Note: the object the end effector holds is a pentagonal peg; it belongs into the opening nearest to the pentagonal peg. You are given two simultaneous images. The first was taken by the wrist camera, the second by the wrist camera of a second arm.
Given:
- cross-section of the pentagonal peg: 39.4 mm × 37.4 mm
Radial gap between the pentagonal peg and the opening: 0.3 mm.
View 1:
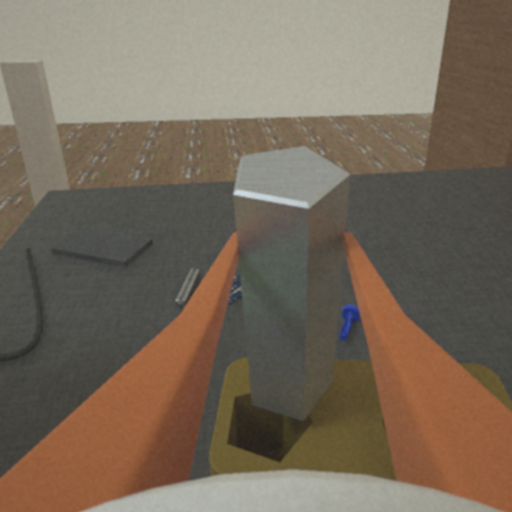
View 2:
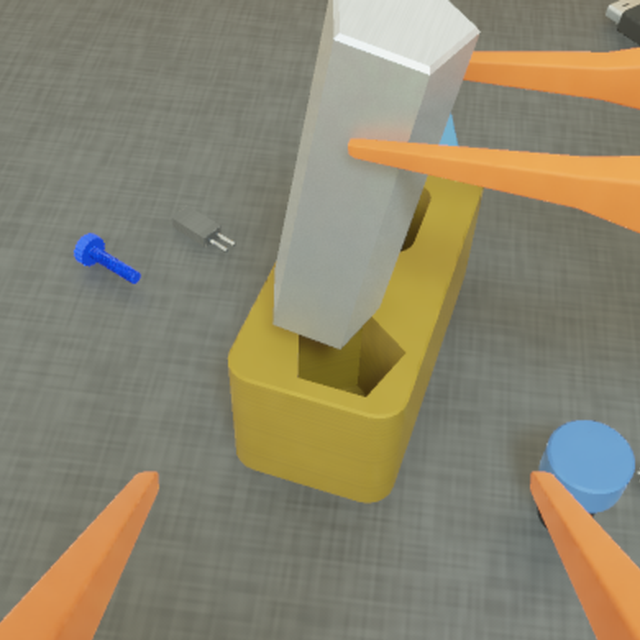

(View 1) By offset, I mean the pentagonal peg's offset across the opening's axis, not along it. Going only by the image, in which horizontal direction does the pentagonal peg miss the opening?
Rightward

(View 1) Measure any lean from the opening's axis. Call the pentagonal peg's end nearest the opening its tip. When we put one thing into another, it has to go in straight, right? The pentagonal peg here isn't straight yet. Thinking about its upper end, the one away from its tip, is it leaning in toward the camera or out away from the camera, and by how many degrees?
In toward the camera, 9 degrees.

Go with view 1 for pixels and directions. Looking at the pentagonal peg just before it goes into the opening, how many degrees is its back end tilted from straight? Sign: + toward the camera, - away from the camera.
+9°

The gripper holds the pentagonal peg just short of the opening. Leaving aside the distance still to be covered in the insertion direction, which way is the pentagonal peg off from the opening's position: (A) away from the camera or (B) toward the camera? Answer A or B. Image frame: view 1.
A

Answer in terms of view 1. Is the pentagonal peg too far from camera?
Yes

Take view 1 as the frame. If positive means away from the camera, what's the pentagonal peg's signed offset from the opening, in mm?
+12.5 mm
